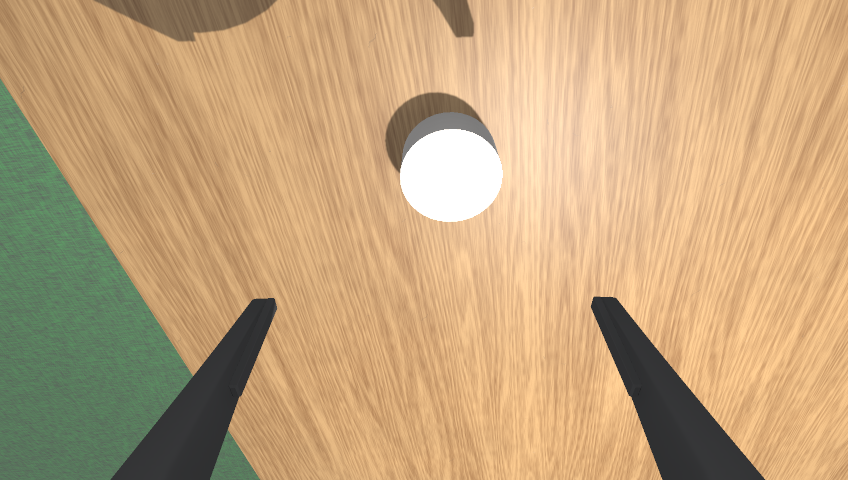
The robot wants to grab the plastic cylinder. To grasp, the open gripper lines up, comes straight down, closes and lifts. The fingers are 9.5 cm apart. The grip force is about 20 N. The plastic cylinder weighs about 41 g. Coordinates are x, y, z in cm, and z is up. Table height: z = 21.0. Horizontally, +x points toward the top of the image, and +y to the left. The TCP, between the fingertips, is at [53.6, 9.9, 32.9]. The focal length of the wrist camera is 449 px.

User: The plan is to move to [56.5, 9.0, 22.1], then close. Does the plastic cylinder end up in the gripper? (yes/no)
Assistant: no

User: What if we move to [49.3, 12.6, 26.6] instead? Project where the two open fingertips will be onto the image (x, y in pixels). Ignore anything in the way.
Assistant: [274, 281] and [474, 280]

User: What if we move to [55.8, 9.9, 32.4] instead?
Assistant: [267, 232] and [602, 229]
